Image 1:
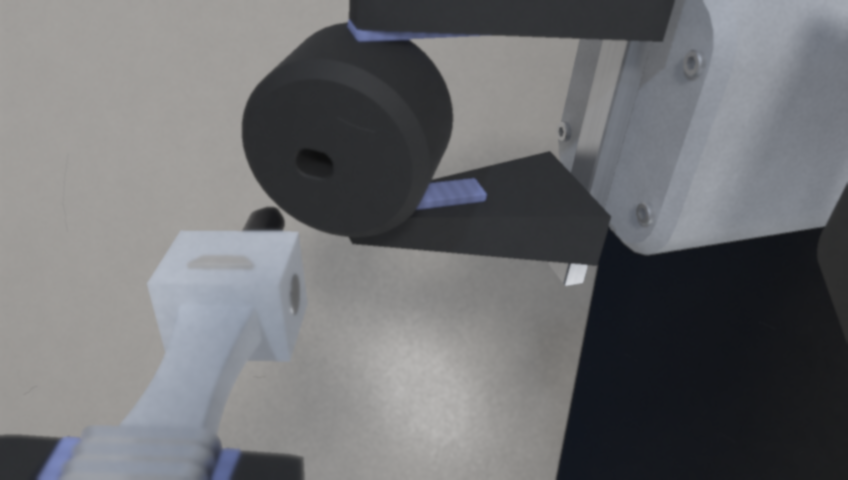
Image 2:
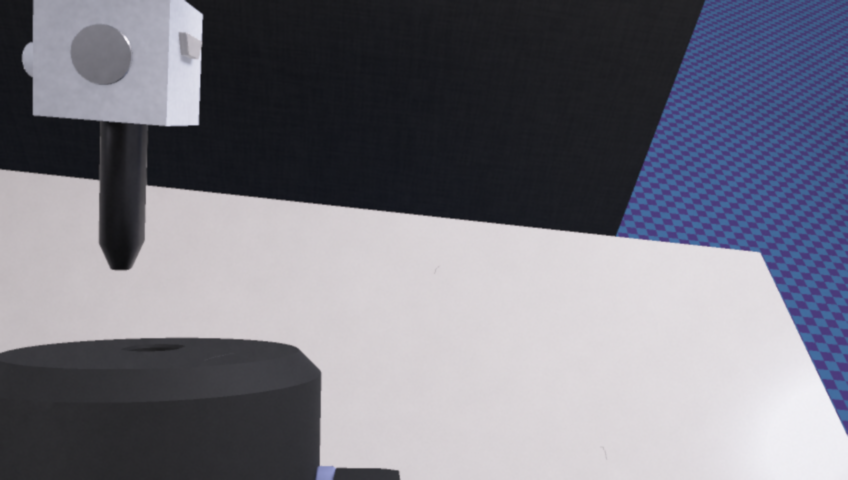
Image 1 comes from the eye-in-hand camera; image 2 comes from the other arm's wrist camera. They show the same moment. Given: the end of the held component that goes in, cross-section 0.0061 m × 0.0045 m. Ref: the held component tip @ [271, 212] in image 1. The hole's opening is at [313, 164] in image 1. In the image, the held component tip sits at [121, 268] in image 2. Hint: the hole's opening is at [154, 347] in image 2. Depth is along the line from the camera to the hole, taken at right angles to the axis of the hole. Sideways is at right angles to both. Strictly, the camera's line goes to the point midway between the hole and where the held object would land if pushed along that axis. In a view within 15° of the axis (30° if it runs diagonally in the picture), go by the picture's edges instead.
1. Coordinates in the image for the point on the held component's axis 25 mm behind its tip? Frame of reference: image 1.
[232, 297]

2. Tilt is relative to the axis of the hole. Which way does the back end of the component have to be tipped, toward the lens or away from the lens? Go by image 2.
Away from the lens

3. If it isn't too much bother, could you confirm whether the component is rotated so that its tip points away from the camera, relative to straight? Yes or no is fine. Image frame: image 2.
Yes

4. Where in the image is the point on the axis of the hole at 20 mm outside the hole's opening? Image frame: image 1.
[267, 225]

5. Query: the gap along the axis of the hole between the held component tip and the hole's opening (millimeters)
9 mm

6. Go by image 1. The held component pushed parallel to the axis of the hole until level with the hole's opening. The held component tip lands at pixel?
[291, 186]

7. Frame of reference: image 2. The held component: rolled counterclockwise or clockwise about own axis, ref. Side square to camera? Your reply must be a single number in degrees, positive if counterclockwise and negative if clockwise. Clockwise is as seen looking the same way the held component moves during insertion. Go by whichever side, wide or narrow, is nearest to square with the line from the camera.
-15

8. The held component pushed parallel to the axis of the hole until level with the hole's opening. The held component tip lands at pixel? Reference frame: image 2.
[119, 343]

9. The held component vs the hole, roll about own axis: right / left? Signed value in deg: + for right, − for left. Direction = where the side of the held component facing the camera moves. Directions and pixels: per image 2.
7

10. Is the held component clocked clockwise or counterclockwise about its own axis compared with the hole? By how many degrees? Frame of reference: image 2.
Counterclockwise, 7°

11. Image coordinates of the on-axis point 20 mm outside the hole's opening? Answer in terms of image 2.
[159, 170]

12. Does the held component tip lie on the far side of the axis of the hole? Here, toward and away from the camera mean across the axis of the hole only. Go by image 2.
Yes

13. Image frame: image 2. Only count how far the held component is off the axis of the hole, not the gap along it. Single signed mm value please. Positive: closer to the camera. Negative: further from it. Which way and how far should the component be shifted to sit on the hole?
6

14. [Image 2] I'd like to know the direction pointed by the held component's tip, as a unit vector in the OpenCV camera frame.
[-0.08, 0.99, 0.15]

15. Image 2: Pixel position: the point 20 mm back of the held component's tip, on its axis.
[125, 96]

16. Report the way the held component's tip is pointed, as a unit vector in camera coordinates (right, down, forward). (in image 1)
[0.05, -0.53, 0.85]

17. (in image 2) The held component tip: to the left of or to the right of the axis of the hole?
Left

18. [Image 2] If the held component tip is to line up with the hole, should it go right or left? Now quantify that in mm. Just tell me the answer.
Right, 4 mm

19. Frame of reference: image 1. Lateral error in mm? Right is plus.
-1 mm

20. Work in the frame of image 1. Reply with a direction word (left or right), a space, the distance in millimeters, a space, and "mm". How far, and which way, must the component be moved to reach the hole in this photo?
right 1 mm
